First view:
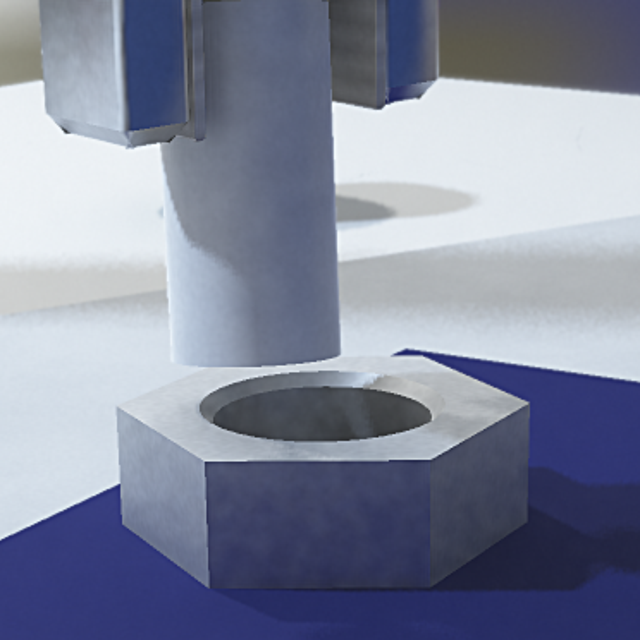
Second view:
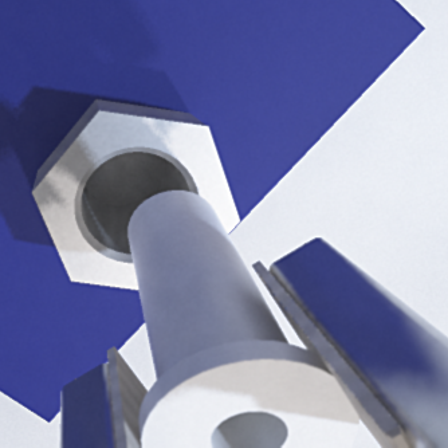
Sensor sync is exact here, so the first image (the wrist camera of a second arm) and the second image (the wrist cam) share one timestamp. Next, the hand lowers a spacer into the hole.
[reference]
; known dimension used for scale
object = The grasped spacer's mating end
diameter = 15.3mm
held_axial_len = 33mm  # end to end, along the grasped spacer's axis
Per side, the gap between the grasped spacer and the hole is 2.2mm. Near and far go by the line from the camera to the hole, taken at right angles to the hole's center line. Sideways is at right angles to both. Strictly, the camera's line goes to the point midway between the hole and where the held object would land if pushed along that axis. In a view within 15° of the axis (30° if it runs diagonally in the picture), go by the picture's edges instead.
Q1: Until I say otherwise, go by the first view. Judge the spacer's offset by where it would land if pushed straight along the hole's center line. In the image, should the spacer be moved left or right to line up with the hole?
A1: Right
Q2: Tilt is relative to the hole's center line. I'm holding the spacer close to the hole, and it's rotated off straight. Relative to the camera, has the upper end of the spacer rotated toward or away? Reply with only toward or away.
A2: away
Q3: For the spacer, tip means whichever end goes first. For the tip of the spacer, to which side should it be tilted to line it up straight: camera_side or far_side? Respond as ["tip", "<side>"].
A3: ["tip", "far_side"]
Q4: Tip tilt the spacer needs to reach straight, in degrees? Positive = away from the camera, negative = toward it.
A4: +9°
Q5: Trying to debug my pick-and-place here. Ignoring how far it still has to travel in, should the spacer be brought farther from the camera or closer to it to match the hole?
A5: Closer
